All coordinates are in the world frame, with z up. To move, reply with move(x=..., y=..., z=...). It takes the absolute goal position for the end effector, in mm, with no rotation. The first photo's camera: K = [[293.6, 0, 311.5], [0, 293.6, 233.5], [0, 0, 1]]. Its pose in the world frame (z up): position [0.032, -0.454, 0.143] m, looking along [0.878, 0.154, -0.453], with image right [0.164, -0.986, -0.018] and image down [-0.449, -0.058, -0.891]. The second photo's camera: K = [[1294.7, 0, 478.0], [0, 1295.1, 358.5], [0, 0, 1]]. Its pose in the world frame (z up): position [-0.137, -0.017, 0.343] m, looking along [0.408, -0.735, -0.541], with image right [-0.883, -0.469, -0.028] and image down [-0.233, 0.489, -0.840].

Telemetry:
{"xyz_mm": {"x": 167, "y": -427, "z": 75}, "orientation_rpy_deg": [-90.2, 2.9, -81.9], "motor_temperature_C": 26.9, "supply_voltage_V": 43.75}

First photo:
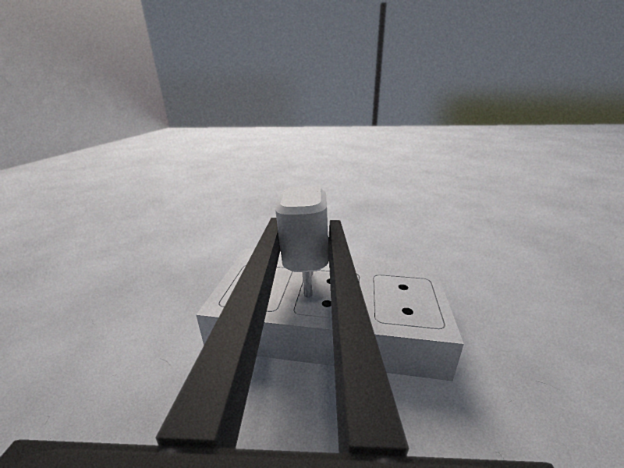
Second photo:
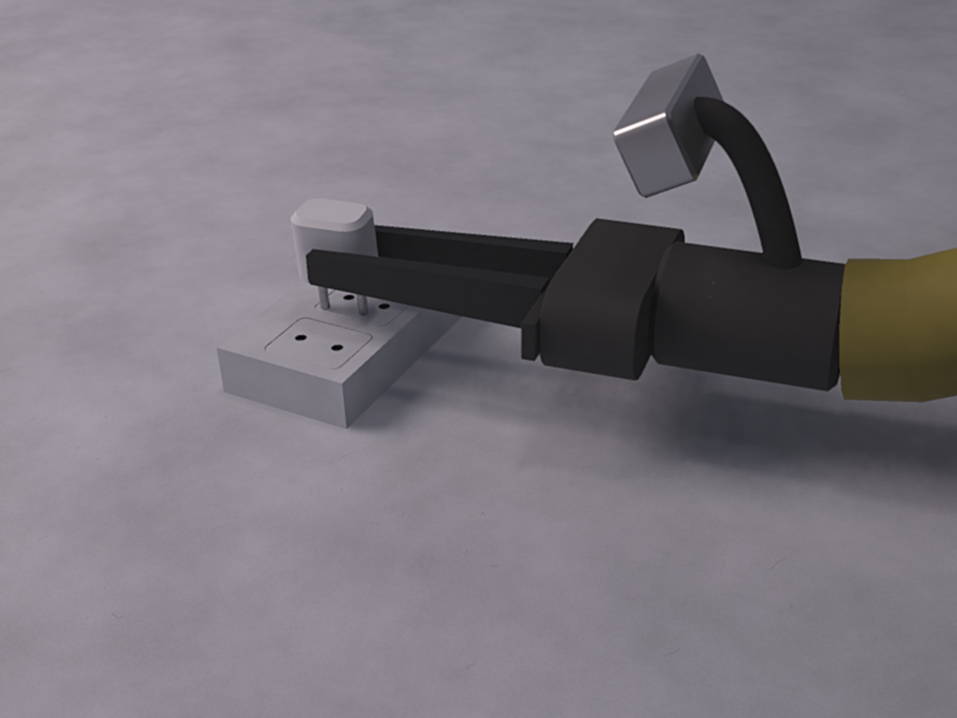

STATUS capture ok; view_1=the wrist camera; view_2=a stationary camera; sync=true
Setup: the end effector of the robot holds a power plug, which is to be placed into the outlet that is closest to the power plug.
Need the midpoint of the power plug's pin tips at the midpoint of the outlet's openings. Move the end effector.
move(x=163, y=-439, z=75)

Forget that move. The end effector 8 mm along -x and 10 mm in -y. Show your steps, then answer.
Now at {"x": 167, "y": -427, "z": 75}
Move by {"x": -8, "y": -10, "z": 0}
x: 167 - 8 = 159
y: -427 - 10 = -437
z: 75 + 0 = 75
So: move(x=159, y=-437, z=75)

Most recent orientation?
[-90.2, 2.9, -81.9]
